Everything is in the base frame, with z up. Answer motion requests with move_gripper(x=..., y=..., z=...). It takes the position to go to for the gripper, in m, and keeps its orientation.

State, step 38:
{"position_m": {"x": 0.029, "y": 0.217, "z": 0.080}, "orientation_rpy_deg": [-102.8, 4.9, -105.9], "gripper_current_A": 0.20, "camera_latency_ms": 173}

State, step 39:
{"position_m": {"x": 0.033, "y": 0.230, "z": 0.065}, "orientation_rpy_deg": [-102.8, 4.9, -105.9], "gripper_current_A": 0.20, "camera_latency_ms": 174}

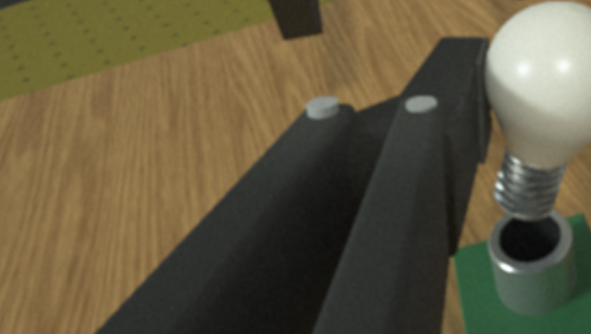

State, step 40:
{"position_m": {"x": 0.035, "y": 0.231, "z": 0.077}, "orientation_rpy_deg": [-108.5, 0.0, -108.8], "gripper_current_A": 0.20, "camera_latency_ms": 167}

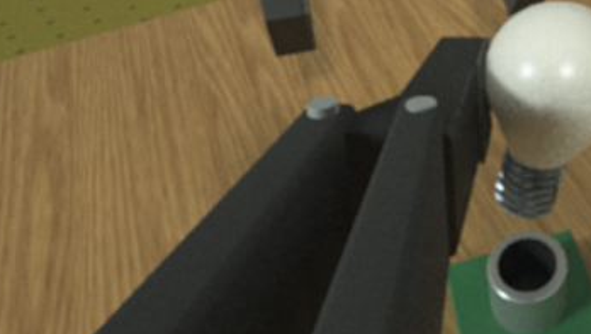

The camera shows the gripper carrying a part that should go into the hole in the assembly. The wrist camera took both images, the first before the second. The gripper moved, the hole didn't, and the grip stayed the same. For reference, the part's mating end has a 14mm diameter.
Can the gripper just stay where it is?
move_gripper(x=0.035, y=0.231, z=0.077)
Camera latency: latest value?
167 ms
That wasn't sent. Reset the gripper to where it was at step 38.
move_gripper(x=0.029, y=0.217, z=0.080)
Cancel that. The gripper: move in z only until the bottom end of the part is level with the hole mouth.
move_gripper(x=0.035, y=0.231, z=0.052)
